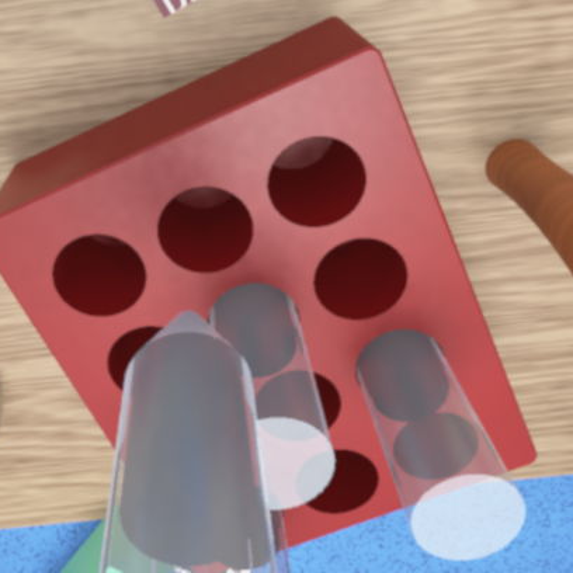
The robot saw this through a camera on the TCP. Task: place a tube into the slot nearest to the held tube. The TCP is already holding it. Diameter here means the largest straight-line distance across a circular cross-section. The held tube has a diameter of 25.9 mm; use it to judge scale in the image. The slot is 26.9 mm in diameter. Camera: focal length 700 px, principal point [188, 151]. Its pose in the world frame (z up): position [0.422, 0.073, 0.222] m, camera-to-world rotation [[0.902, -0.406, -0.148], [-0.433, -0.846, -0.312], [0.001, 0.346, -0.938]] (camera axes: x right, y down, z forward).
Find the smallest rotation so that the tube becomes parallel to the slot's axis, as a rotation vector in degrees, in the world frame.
[1, 0, 0]

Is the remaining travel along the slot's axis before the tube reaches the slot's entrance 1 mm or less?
no
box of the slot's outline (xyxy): [157, 186, 253, 273]
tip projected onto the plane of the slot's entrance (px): [188, 250]
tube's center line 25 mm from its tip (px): [188, 392]

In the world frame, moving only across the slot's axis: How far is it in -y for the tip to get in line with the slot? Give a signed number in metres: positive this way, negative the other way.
-0.0036

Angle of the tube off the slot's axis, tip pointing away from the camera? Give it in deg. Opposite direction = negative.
1

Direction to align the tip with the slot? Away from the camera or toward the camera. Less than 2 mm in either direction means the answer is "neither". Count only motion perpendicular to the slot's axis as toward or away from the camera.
toward

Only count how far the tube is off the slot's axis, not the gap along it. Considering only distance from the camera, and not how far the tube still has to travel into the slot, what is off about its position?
It is too far from the camera
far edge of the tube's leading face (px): [188, 334]

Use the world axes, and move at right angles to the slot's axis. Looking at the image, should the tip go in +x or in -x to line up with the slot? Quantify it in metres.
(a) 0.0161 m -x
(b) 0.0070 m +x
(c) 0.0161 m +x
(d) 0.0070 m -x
b
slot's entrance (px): [205, 230]

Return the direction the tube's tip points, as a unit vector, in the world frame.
[-0.01, -0.02, -1.00]
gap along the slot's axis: 0.0349 m

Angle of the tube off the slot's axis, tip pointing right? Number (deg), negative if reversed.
0
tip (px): [188, 322]
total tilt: 1 deg
